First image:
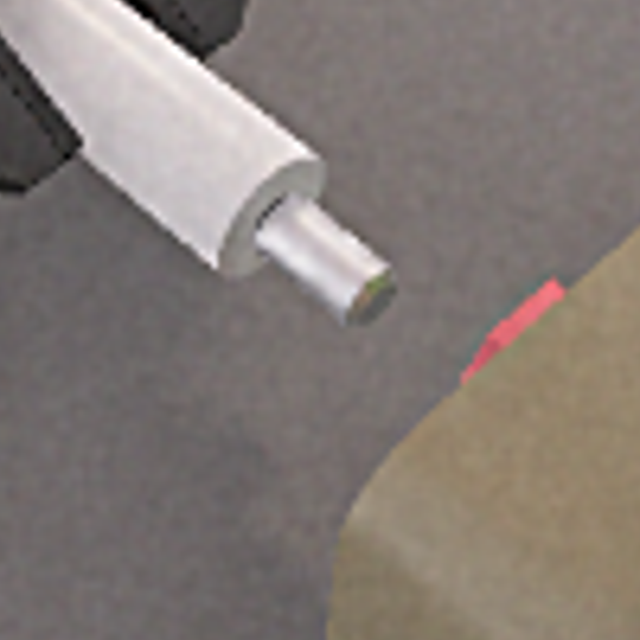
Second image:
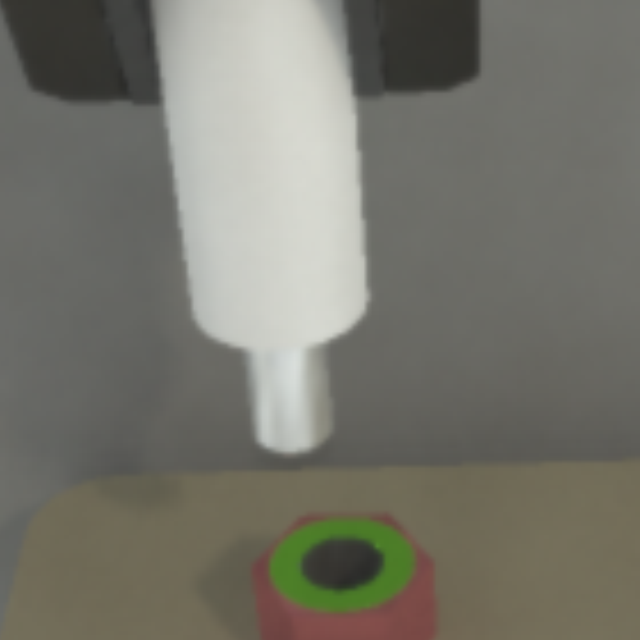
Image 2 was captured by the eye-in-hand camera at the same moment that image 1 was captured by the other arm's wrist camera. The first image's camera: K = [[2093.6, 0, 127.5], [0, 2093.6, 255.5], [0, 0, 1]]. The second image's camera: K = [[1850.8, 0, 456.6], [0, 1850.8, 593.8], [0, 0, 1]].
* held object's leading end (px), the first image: [378, 304]
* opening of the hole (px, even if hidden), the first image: [510, 351]
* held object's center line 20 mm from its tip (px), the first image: [189, 150]
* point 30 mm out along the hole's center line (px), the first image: [215, 115]
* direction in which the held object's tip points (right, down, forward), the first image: [0.68, 0.59, -0.44]
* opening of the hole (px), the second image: [342, 563]
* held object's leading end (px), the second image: [294, 437]
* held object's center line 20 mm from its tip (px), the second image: [267, 178]
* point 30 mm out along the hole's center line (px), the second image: [311, 192]
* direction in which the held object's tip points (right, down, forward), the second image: [0.02, 0.75, 0.66]
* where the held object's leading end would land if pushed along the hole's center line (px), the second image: [305, 548]
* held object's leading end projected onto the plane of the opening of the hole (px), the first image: [481, 388]
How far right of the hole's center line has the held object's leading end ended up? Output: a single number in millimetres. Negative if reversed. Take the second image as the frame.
-2.6
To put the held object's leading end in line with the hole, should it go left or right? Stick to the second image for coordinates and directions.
right
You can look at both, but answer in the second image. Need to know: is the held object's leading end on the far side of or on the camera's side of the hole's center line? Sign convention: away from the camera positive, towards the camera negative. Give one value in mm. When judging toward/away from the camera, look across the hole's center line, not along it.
2.2
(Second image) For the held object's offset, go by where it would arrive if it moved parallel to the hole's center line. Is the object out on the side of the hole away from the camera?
Yes
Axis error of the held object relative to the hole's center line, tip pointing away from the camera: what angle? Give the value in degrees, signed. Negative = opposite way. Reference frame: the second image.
0.0
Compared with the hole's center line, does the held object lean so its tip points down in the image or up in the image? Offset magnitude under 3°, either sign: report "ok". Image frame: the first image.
ok
